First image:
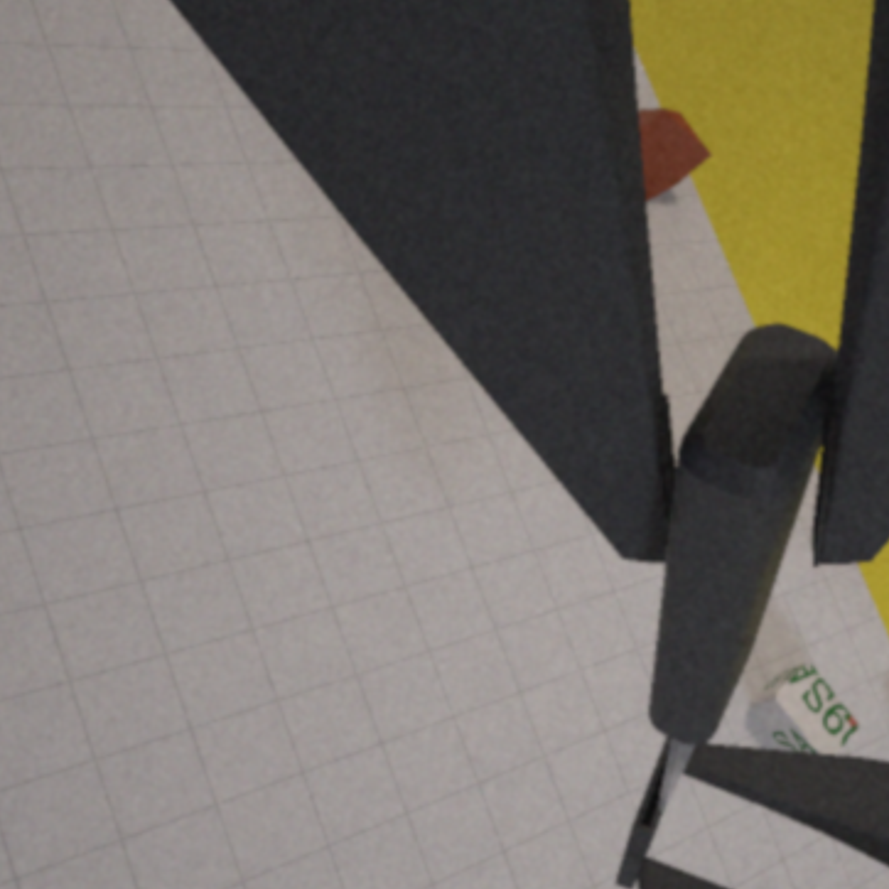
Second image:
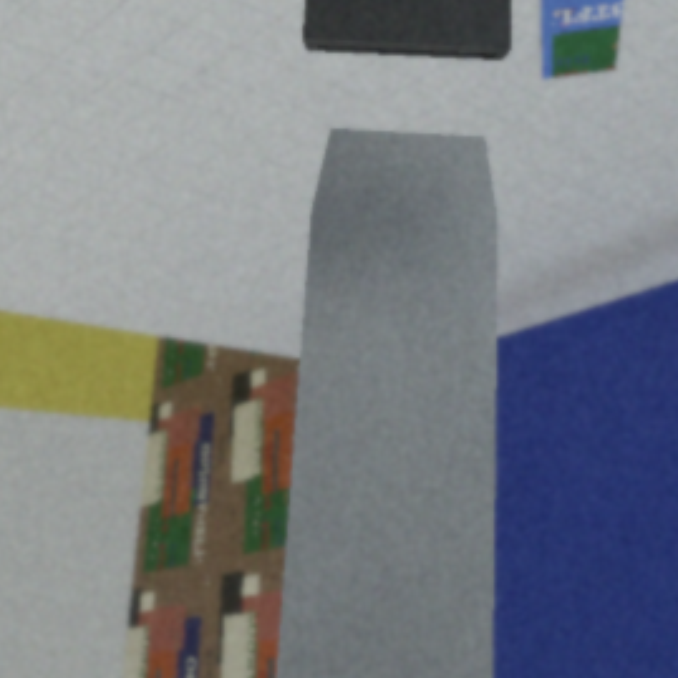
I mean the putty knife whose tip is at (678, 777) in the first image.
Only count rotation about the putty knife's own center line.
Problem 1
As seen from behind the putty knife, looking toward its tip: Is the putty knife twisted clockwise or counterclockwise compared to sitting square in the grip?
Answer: Clockwise
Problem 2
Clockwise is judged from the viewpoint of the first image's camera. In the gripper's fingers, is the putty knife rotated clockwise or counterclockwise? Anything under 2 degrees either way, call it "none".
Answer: Clockwise
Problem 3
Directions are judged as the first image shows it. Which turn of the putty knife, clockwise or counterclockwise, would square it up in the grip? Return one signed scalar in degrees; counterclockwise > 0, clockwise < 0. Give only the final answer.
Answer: 21
